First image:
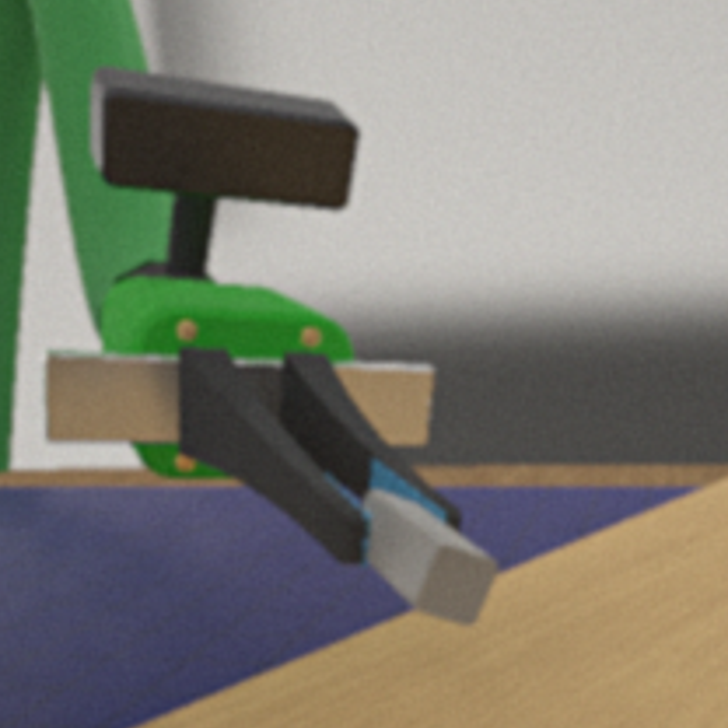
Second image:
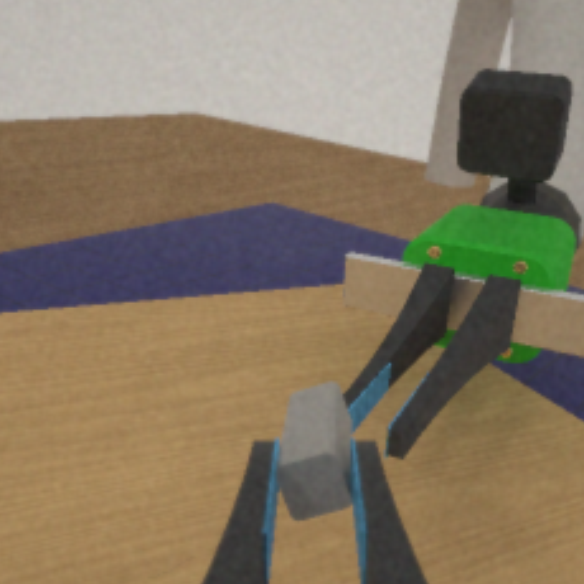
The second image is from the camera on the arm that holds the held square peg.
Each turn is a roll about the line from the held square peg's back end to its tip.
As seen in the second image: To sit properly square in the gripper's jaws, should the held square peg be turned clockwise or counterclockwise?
clockwise
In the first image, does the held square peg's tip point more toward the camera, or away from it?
toward
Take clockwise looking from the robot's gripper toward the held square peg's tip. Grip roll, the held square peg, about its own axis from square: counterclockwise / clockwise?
counterclockwise
